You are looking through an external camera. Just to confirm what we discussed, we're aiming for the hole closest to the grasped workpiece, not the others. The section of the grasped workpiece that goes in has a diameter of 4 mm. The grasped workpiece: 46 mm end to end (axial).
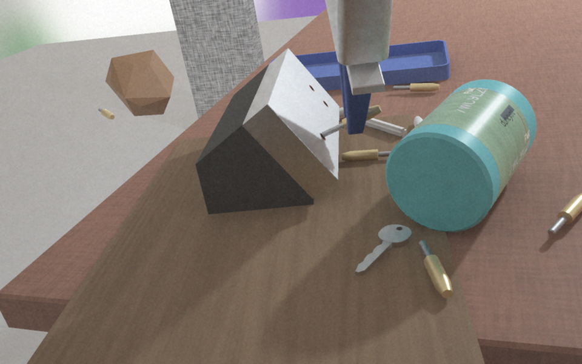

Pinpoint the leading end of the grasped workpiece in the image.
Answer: x=322, y=135

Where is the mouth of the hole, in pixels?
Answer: x=322, y=136

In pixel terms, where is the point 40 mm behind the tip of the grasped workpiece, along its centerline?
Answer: x=372, y=111

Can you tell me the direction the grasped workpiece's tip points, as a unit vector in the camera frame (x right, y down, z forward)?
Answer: [-0.85, 0.37, 0.37]

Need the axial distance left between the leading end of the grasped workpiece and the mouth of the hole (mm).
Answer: 0 mm

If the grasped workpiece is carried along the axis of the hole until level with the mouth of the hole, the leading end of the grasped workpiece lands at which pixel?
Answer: x=321, y=135

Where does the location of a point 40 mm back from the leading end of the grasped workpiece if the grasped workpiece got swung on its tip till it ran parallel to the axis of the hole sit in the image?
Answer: x=366, y=101

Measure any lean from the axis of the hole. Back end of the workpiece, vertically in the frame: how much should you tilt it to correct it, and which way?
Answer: 12°, up

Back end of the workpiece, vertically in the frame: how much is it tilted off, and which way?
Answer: 12°, down
